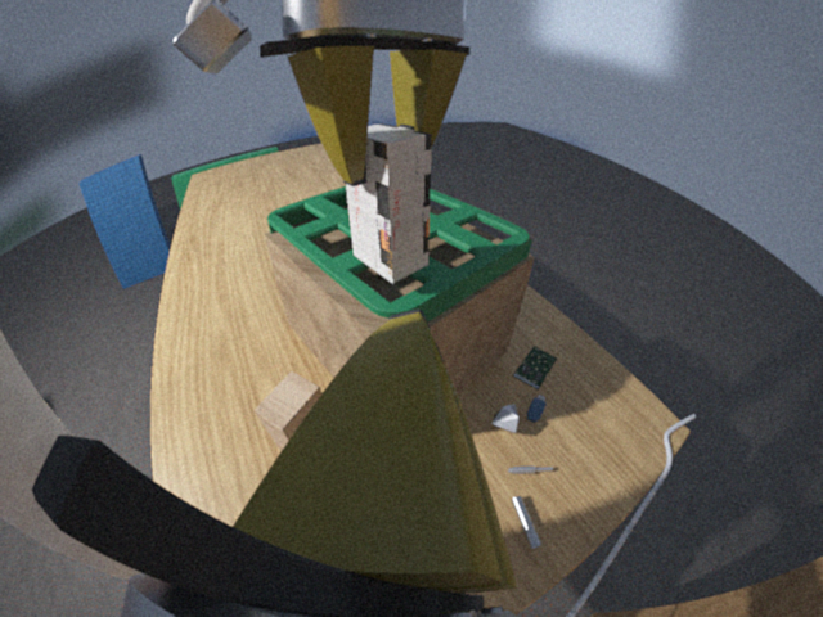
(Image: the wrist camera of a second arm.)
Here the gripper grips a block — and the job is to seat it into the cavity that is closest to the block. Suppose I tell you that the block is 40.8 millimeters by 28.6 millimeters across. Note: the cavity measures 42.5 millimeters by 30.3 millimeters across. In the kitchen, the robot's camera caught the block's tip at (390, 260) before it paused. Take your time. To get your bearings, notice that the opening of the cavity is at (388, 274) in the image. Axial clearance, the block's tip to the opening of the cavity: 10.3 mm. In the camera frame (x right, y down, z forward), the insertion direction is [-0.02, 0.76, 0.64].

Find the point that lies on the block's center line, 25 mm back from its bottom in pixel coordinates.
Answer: (388, 226)

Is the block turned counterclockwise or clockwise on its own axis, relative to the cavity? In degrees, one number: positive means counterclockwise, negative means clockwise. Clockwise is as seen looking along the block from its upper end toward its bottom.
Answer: -0.9

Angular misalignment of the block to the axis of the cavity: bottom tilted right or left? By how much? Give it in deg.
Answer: 1.2° right

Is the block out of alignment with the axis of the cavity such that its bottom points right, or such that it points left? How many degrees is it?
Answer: 1.2° right

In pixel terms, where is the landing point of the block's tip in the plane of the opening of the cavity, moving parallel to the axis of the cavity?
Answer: (390, 273)

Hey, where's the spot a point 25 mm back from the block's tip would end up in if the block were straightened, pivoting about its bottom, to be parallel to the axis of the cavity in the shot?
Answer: (389, 225)

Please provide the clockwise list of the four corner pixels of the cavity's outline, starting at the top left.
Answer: (350, 270), (385, 254), (427, 280), (390, 300)

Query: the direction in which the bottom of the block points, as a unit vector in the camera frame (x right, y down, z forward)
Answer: [0.00, 0.75, 0.66]

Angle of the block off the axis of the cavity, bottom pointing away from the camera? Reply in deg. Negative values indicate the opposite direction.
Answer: +1.3
